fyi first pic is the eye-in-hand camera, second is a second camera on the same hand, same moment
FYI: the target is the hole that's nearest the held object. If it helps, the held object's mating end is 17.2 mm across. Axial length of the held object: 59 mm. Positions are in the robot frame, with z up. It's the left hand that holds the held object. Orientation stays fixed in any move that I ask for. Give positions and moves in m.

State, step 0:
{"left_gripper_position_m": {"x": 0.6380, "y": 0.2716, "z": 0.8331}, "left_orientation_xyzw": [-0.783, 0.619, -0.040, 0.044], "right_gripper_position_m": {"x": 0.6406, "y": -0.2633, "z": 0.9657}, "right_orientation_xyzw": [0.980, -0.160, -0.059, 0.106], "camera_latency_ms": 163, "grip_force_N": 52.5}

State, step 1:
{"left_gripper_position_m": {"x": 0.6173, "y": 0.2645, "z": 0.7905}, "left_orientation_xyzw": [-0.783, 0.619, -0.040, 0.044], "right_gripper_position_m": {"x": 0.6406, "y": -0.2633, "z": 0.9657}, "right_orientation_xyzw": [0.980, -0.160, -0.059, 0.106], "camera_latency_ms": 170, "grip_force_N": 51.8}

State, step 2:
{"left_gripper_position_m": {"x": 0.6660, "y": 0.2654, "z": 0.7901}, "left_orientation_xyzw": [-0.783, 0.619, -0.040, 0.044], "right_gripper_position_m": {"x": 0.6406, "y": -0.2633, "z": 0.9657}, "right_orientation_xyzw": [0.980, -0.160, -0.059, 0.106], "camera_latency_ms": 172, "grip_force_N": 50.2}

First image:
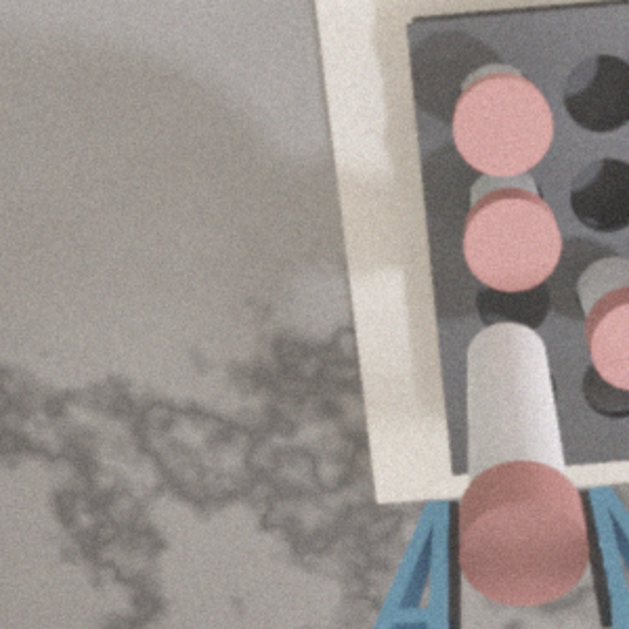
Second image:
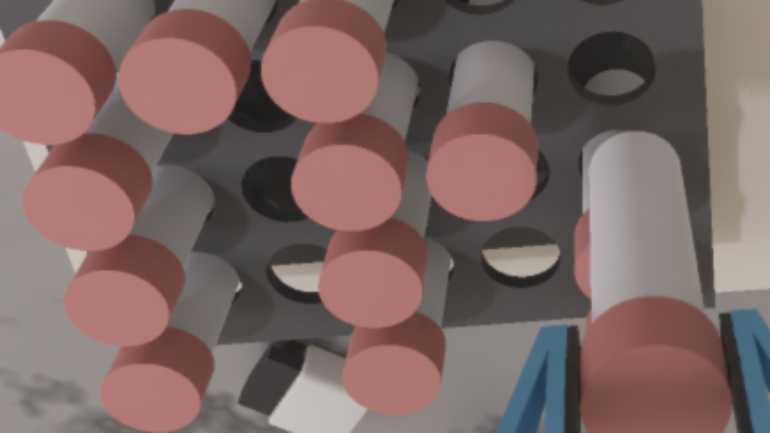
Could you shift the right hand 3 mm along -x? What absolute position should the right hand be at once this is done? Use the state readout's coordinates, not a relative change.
{"x": 0.6376, "y": -0.2633, "z": 0.9657}
